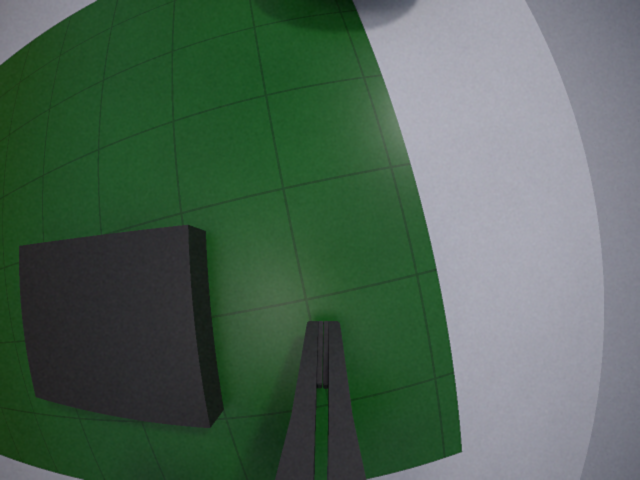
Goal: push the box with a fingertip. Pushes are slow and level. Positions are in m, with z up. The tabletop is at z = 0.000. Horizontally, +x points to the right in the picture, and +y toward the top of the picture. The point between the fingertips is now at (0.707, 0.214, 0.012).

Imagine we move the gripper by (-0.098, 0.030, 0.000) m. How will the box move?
It slides, and turns counterclockwise by about 20° (seen from above).
